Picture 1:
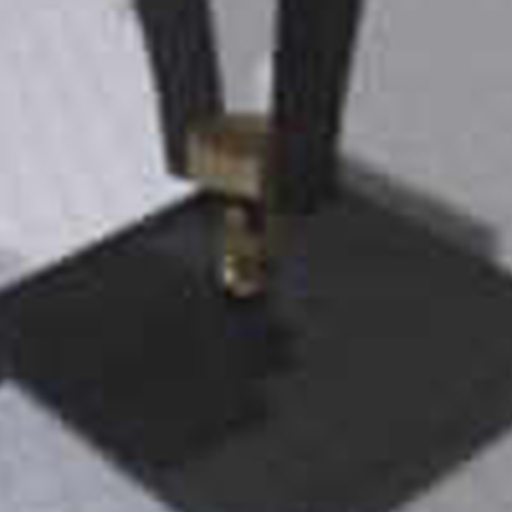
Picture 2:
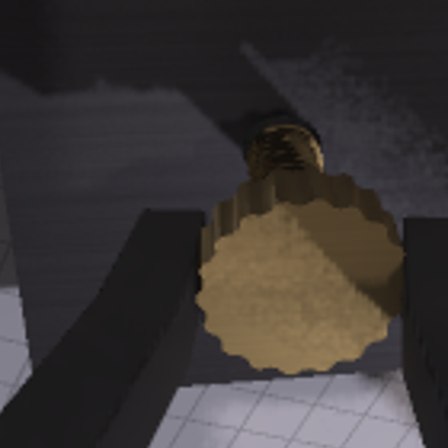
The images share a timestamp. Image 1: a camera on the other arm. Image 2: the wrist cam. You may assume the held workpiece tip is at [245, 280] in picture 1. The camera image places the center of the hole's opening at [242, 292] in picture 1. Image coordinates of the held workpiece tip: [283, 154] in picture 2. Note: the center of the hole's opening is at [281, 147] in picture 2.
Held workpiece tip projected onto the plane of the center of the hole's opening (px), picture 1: [246, 290]
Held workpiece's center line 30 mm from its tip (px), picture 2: [303, 284]
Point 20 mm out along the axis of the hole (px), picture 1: [236, 207]
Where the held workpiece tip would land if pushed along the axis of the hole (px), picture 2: [281, 142]

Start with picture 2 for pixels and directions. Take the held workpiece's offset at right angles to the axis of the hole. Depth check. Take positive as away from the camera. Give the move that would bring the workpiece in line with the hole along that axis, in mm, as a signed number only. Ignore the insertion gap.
+0.9

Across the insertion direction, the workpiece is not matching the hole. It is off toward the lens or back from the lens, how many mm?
Toward the lens, 0.9 mm.
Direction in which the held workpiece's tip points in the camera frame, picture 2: [-0.17, -0.46, 0.87]

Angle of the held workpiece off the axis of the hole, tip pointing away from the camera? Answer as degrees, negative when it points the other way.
9.2

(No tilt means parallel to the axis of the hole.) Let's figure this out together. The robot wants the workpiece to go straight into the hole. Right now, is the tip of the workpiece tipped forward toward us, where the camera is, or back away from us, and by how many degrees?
Back away from us, 9.2 degrees.
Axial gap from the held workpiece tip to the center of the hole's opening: 2.6 mm

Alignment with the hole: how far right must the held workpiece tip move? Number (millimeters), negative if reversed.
-0.1
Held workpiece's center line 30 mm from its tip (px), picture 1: [253, 140]
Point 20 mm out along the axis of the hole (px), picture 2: [295, 247]
